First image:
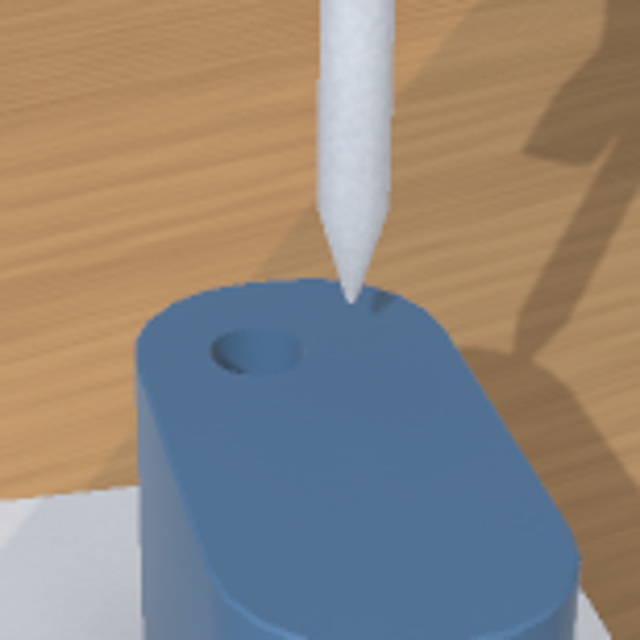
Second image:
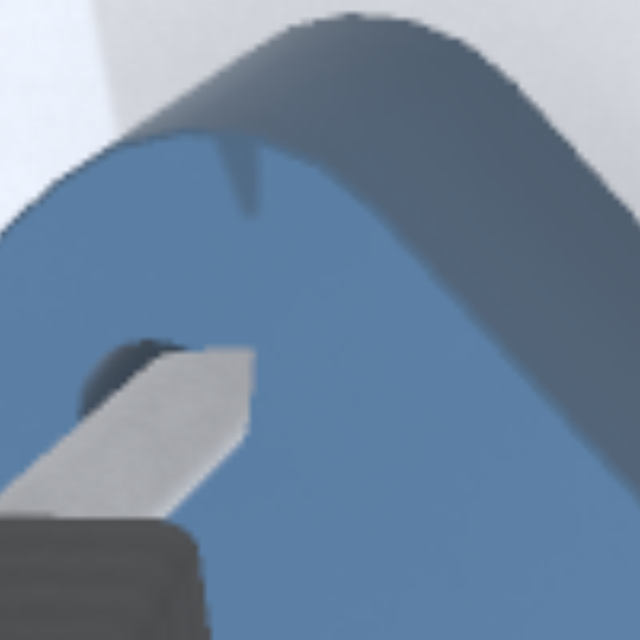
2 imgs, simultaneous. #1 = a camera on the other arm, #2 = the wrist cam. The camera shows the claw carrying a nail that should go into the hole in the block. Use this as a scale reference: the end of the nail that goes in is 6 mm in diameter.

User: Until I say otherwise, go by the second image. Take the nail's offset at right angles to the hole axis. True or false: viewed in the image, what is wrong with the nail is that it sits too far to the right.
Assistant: True

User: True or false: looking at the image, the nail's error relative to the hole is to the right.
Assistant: True

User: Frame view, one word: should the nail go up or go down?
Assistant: down
